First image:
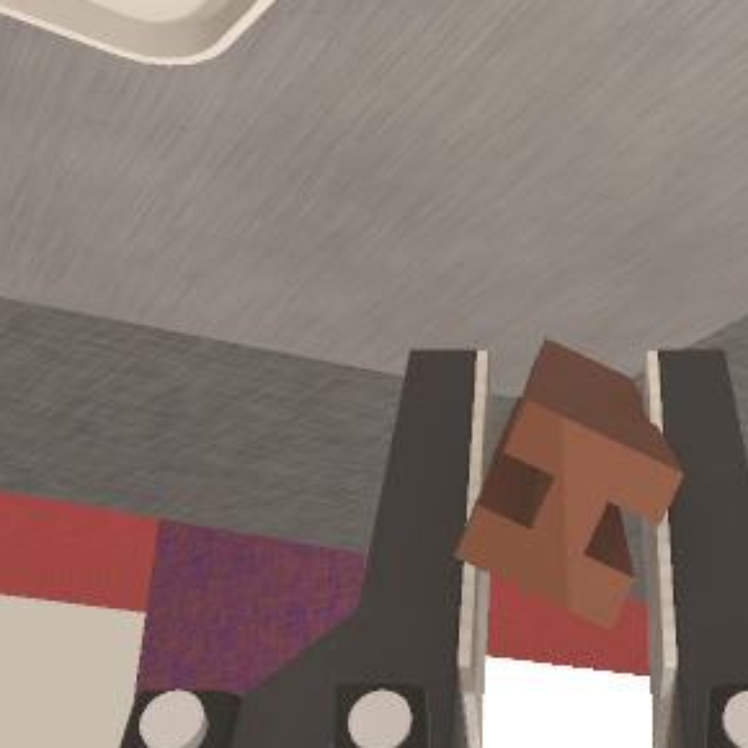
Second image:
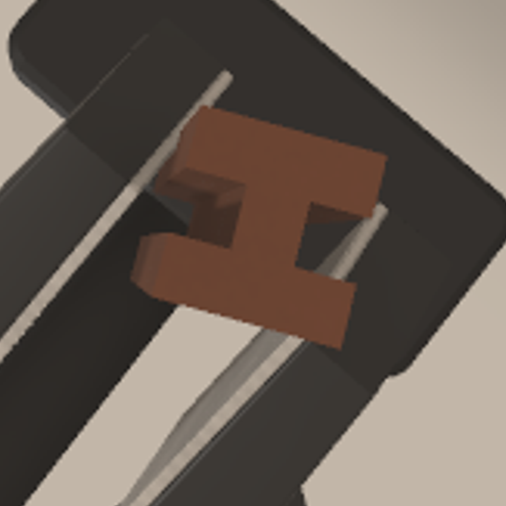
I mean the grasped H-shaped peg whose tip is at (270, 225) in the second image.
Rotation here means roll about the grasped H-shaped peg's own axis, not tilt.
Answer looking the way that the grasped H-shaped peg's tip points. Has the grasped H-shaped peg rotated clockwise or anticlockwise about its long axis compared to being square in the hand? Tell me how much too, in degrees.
25° clockwise

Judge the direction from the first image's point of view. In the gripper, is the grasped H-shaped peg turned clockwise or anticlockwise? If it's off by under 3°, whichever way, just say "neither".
Clockwise

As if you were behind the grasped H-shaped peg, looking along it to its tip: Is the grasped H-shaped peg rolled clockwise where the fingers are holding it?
Yes

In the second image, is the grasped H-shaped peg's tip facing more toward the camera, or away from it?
Toward
